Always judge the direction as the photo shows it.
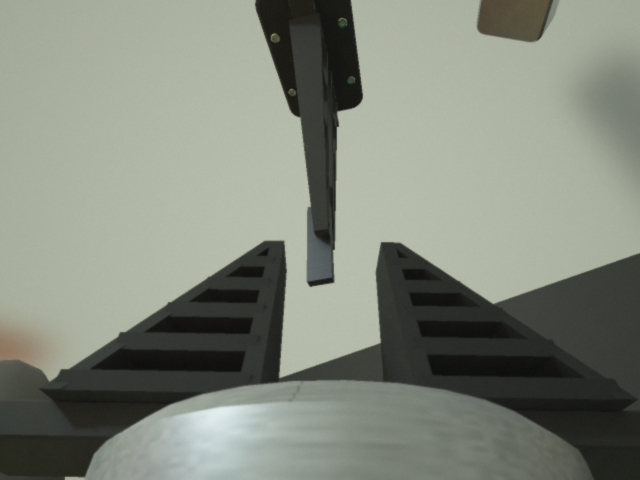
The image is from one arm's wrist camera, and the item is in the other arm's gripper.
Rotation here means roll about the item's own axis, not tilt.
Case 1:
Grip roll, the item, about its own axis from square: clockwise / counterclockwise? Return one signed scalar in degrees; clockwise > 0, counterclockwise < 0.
-5
